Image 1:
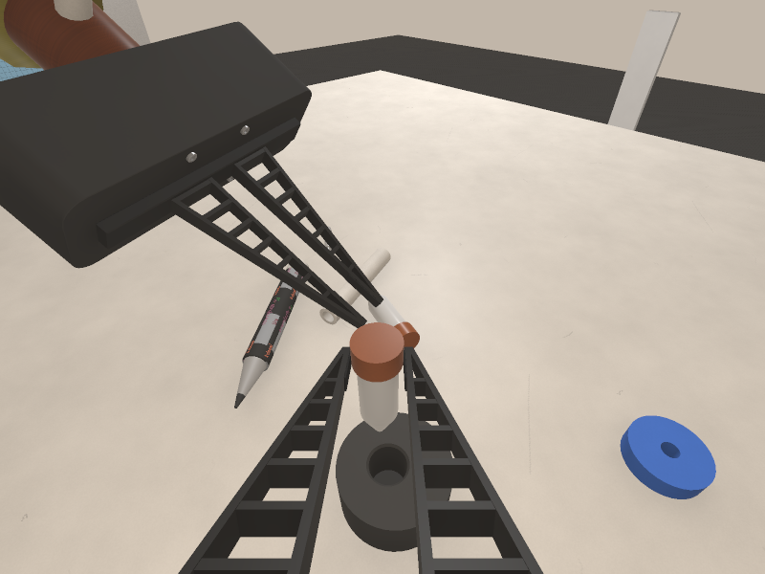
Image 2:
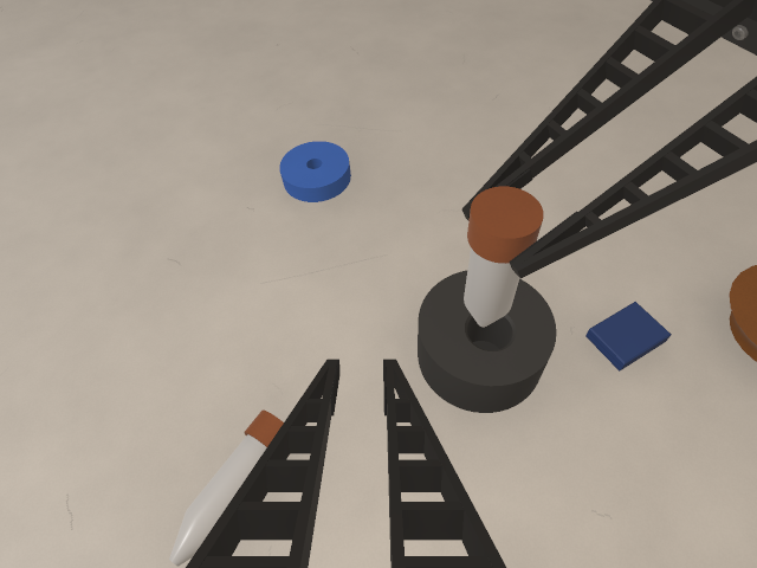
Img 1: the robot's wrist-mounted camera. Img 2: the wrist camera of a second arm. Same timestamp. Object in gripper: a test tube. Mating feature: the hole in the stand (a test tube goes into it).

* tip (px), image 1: (379, 427)
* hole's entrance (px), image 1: (388, 464)
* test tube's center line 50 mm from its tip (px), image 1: (377, 361)
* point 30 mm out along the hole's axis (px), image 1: (387, 432)
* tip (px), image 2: (483, 322)
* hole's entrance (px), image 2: (490, 329)
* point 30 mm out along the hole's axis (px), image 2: (499, 288)
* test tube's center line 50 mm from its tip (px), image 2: (501, 237)
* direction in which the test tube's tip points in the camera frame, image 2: [0.06, 0.58, 0.81]
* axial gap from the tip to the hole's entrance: 18.6 mm
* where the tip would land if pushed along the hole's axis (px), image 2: (478, 345)
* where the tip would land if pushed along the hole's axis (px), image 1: (380, 446)
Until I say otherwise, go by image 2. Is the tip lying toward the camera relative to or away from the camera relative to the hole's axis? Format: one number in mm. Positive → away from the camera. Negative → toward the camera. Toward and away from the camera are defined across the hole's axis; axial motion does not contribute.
-9.2
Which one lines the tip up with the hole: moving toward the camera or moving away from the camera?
away
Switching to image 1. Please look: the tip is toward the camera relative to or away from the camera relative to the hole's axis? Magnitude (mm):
away, 9.1 mm
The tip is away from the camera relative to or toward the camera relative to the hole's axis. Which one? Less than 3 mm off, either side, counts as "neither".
away
